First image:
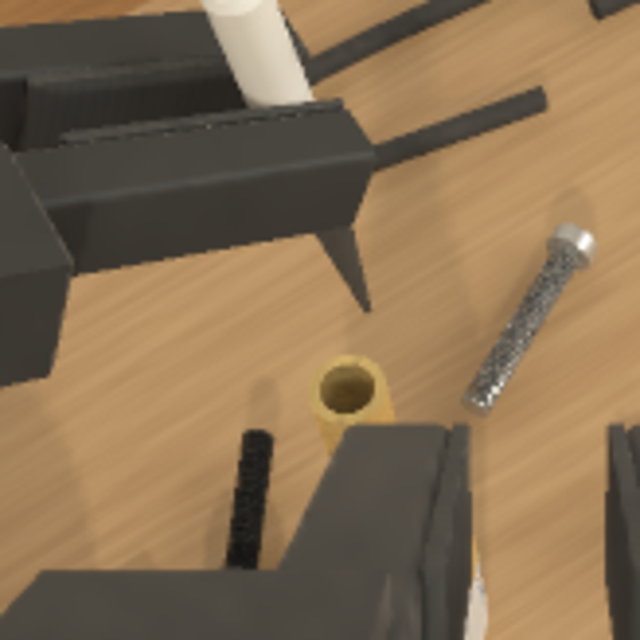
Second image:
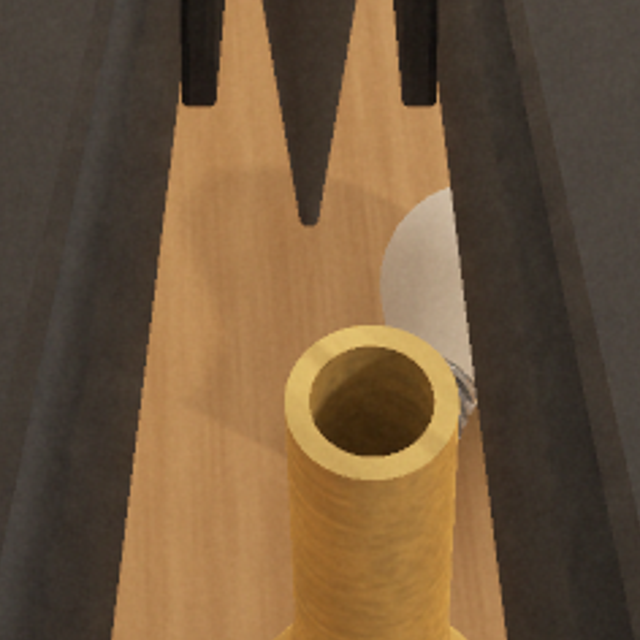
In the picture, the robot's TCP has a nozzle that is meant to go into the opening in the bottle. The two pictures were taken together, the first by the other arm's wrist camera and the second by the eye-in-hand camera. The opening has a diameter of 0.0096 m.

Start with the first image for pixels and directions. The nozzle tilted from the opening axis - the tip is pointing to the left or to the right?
Right

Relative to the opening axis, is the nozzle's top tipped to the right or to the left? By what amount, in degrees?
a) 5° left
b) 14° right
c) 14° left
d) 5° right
a

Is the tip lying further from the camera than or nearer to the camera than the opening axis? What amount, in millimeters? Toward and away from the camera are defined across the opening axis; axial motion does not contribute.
Further, 6.5 mm

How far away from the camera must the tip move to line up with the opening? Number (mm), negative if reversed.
-6.5

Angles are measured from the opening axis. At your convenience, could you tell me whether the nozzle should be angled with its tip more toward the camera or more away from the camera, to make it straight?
Toward

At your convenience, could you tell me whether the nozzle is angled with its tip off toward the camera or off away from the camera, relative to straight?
Away

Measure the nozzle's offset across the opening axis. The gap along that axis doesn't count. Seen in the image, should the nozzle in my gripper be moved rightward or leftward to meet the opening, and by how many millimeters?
Leftward, 6.6 mm

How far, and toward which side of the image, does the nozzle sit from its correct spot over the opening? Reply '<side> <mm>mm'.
right 6.6mm
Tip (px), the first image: (367, 309)
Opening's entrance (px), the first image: (347, 388)
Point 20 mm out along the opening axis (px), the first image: (329, 327)
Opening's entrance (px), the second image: (371, 400)
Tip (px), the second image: (309, 218)
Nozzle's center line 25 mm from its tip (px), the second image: (309, 23)
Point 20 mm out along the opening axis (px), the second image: (372, 245)
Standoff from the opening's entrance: 12.0 mm
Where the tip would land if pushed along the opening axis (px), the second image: (311, 309)
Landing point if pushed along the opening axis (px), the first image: (376, 347)
